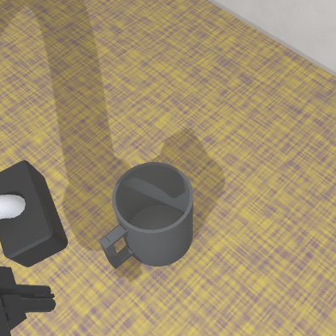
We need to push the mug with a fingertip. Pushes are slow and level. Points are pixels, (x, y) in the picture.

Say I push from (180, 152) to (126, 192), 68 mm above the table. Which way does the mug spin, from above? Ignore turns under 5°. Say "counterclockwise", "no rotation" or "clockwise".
counterclockwise
